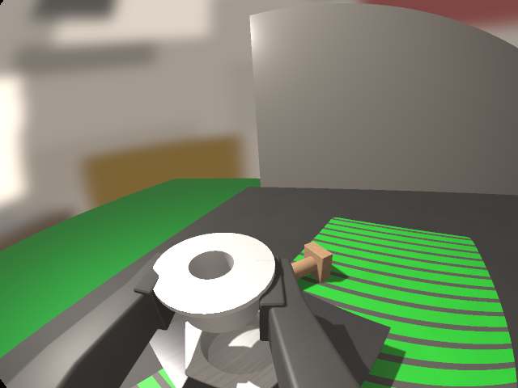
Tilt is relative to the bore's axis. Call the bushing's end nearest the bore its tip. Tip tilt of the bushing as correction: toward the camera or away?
As correction, the tip should be tilted 3° toward the camera.
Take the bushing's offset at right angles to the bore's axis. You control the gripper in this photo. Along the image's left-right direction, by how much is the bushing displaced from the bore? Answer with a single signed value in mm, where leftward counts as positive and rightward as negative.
+4.3 mm
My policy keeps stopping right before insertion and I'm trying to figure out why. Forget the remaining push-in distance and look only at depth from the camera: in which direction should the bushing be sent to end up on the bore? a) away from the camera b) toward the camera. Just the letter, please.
b
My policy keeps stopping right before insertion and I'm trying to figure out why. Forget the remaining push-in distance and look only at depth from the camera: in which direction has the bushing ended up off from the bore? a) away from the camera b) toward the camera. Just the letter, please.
a
